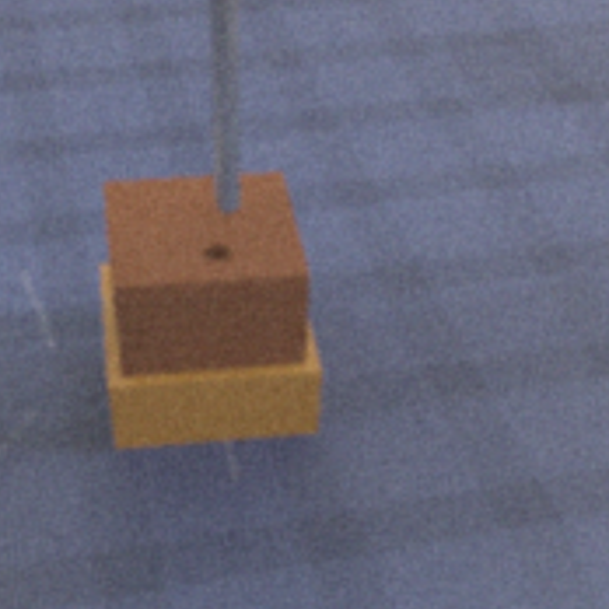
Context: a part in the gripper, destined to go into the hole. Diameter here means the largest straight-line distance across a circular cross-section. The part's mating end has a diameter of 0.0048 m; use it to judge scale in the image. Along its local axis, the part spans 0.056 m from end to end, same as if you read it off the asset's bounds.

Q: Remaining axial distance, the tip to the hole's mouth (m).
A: 0.010 m
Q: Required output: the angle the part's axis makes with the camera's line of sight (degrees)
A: 59°
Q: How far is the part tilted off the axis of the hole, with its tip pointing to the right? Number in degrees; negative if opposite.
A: 0
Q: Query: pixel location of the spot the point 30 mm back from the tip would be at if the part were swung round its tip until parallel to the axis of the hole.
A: (224, 45)
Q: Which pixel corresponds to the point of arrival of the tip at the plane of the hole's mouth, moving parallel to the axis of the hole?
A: (228, 262)
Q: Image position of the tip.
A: (227, 212)
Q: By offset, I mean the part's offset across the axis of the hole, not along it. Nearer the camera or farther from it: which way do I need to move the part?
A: Farther from it.
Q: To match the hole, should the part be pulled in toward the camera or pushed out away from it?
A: Pushed out
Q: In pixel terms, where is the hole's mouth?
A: (217, 253)
